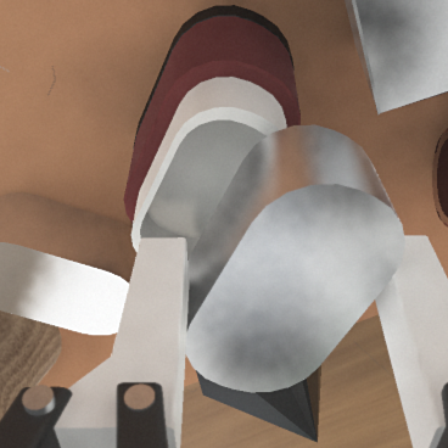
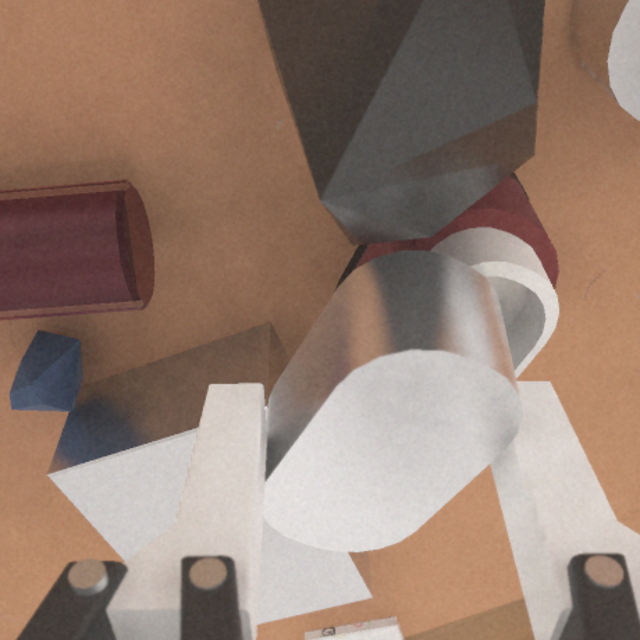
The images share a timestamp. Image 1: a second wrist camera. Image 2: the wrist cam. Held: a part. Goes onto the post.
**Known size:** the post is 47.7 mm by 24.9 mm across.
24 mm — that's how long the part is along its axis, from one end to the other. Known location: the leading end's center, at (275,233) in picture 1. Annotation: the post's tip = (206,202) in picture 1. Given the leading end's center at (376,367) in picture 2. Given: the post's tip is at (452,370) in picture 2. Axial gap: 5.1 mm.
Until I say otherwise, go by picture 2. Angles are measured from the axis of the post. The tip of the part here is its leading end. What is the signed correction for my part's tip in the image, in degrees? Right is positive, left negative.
-4°
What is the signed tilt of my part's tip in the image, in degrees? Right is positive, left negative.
4°
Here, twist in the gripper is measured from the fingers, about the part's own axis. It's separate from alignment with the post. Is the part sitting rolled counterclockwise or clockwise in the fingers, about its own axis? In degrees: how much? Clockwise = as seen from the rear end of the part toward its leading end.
Clockwise, 27°
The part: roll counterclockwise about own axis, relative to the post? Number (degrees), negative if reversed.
-1
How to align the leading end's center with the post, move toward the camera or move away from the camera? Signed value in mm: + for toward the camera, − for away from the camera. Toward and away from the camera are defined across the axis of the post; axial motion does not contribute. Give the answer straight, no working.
-8.3
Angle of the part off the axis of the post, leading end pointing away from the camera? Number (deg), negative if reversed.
-5
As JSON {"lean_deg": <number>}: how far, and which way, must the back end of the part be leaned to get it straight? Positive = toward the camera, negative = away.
{"lean_deg": 5}
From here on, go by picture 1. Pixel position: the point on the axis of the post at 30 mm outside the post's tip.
(201,300)
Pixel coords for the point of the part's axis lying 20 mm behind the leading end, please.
(286,290)
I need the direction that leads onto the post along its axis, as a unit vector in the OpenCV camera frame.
[0.01, -0.71, 0.70]
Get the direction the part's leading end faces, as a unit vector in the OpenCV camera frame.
[-0.03, -0.63, 0.78]
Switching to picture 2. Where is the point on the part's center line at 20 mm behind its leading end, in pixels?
(379,450)
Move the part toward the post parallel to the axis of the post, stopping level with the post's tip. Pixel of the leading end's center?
(374,351)
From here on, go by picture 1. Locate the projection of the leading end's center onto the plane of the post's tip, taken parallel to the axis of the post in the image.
(274,218)
